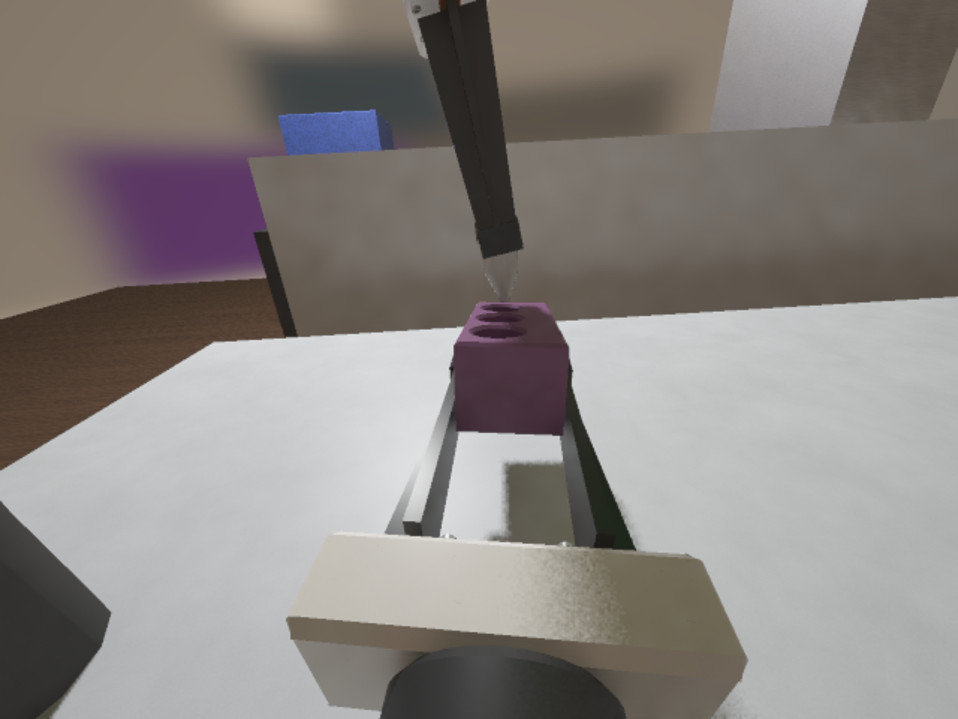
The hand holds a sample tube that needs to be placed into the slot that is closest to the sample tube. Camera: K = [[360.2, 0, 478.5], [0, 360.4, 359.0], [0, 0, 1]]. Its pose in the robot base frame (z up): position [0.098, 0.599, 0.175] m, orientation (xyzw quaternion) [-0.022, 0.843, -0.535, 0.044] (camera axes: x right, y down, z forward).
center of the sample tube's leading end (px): [504, 301]
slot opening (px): [501, 307]
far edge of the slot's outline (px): [501, 304]
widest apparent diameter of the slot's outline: 38 px
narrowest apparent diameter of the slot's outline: 7 px
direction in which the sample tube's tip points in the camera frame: [0.12, 0.99, 0.05]
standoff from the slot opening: 4 mm
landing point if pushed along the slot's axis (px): [504, 307]
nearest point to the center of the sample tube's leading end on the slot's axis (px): [501, 301]
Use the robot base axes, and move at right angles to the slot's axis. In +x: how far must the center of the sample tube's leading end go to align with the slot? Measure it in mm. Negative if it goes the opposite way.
2
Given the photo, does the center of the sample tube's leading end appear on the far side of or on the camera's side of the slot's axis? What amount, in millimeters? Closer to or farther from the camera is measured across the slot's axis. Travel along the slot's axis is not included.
Unclear from this view: somewhere between 4 mm to the camera's side and 20 mm to the far side. A closer look or another angle would help.
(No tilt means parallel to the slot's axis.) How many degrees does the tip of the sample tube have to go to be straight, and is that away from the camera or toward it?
15°, away from the camera
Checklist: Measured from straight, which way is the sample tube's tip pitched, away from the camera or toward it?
The tip is pitched 15° toward the camera.
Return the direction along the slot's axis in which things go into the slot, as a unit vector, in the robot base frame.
[0.04, 0.12, -0.99]
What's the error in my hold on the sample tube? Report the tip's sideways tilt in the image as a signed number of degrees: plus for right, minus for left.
7°
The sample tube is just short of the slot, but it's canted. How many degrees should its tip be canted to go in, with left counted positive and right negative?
+7°
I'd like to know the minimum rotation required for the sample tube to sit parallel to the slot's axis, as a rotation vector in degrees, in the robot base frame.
[-15, -8, -1]
